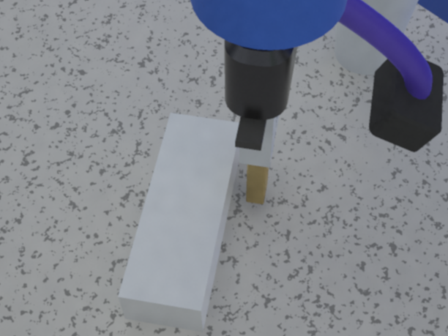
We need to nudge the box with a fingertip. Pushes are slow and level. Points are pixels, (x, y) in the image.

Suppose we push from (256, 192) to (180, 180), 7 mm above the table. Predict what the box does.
It slides, and turns counterclockwise by about 30° (seen from above).
